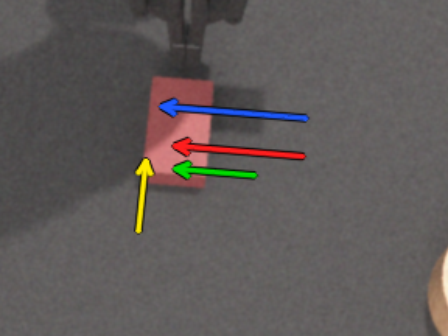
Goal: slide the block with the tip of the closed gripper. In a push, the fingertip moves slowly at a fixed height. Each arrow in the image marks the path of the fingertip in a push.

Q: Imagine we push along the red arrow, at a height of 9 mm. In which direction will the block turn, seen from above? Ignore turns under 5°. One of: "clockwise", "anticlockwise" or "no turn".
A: clockwise
